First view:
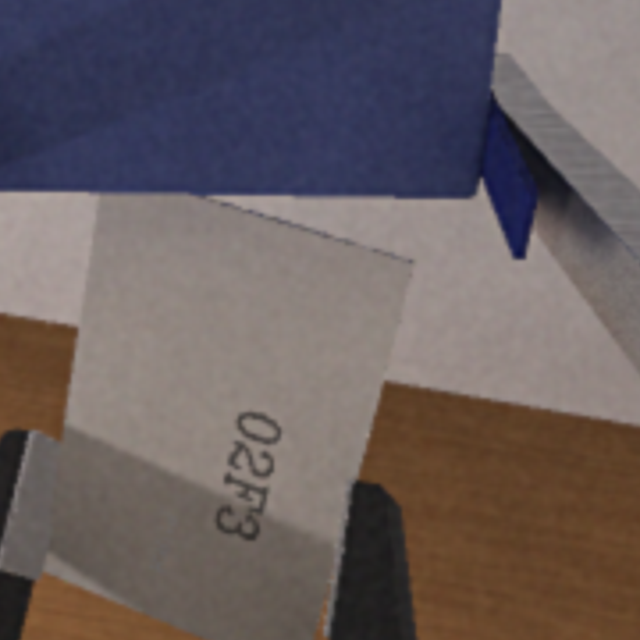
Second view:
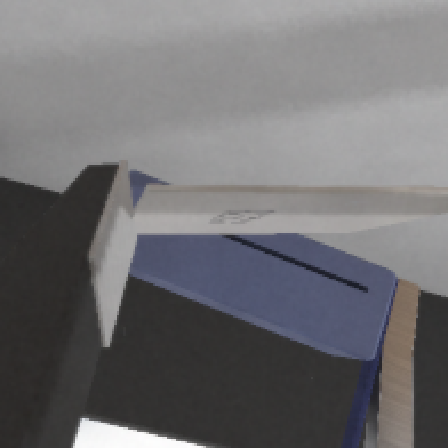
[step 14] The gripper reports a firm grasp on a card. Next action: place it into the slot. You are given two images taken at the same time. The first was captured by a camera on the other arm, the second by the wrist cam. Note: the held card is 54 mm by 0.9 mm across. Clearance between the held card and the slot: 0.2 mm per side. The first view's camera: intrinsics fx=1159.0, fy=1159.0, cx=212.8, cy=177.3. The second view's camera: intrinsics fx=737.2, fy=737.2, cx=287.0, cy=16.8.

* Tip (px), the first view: (254, 211)
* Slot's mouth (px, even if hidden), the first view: (209, 159)
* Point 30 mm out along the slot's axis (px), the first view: (204, 325)
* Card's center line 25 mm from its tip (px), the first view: (226, 344)
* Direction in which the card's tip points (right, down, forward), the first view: [0.17, -0.92, -0.36]
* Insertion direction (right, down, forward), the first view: [0.03, -0.93, -0.38]
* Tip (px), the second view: (239, 232)
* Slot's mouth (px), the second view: (265, 250)
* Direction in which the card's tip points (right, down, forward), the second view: [-0.24, 0.33, 0.91]
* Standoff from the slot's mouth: 9.2 mm
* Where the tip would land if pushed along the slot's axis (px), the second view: (237, 236)
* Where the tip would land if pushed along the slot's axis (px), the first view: (256, 158)
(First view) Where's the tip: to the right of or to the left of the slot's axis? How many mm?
Right, 7.5 mm
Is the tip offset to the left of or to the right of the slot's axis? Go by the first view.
Right
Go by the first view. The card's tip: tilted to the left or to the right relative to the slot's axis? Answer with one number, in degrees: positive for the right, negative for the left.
8
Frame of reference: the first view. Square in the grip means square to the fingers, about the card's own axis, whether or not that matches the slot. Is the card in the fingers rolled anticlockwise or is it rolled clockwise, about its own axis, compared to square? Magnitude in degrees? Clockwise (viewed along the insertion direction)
Clockwise, 1 degree
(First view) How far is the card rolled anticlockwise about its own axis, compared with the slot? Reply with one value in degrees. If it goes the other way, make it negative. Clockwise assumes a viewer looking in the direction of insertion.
22
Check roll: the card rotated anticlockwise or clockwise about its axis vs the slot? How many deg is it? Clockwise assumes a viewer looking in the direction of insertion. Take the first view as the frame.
Anticlockwise, 22 degrees
